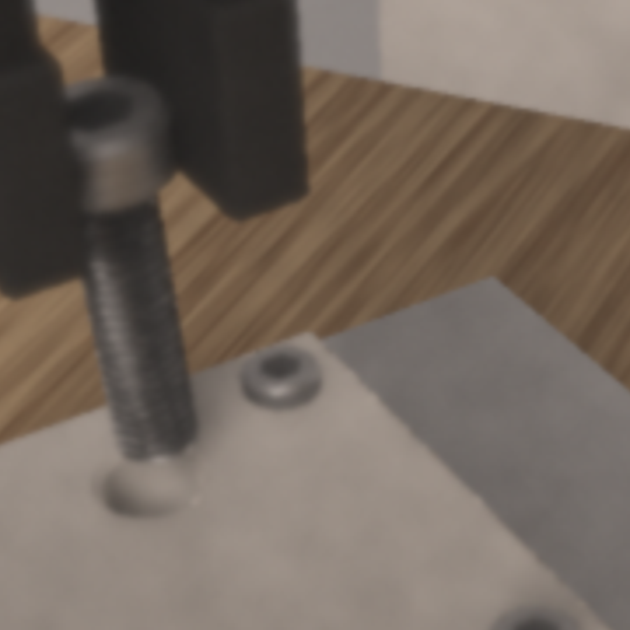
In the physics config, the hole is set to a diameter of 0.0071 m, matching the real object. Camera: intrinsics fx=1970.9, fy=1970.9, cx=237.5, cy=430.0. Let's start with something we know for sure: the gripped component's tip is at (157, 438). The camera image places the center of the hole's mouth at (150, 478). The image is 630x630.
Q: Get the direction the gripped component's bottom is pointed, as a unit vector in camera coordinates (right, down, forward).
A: [0.12, 0.77, 0.63]
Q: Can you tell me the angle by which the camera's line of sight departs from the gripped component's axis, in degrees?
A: 51
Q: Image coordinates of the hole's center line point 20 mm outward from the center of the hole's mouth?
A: (118, 234)
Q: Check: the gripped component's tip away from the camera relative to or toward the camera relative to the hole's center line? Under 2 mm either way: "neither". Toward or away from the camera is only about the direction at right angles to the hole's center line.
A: neither
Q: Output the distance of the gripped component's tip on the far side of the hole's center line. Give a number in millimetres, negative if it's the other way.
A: +1.3
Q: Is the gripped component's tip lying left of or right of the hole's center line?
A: right
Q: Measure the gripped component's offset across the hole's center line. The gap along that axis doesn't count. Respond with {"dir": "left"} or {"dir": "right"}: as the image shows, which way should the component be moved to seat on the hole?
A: {"dir": "left"}
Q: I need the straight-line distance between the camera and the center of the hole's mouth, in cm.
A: 13.7 cm
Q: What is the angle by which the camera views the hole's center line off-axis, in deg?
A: 51
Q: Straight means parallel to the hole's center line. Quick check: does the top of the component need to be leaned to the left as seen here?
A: No.
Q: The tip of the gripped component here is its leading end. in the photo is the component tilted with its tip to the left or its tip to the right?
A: right
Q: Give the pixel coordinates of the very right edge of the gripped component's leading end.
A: (198, 431)
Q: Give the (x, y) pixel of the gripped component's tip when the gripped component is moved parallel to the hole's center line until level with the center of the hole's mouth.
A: (160, 464)
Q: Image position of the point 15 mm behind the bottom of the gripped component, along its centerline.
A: (123, 260)
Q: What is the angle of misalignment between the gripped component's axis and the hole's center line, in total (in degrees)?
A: 3
